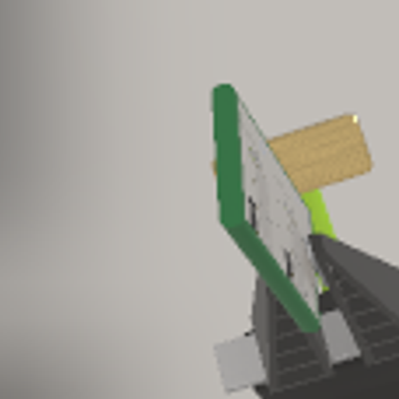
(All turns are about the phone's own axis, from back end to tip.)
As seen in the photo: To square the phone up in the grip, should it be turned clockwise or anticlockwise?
anticlockwise
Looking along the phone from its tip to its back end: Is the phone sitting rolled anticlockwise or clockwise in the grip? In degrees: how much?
clockwise, 11°
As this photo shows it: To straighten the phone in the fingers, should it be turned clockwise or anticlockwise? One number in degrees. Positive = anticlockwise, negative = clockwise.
11
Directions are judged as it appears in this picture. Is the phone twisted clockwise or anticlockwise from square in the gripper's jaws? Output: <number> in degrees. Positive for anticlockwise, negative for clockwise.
-11
